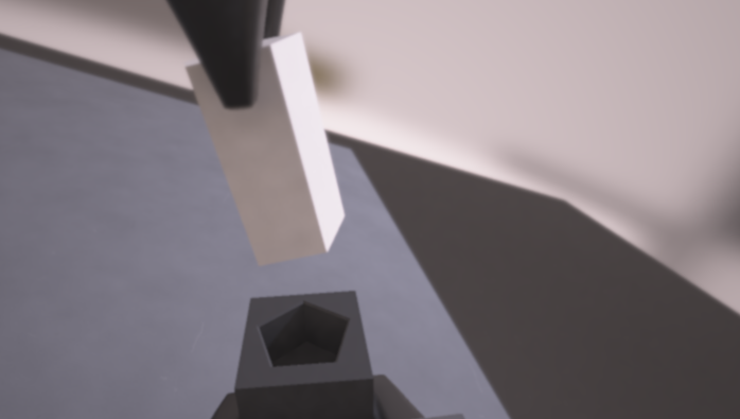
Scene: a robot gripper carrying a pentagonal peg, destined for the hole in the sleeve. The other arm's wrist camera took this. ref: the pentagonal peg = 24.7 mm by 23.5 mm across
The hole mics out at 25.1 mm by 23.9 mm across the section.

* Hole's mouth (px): [303, 332]
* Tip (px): [294, 234]
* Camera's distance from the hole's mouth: 11.5 cm
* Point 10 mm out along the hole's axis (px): [300, 302]
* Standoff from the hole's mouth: 30.5 mm
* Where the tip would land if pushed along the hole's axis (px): [303, 332]
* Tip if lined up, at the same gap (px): [294, 234]
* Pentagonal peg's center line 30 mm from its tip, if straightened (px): [283, 107]
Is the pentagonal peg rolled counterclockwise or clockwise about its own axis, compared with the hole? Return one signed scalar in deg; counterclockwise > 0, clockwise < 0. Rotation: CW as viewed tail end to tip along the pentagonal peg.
-2
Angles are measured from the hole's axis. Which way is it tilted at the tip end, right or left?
right
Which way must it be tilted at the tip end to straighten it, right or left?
left
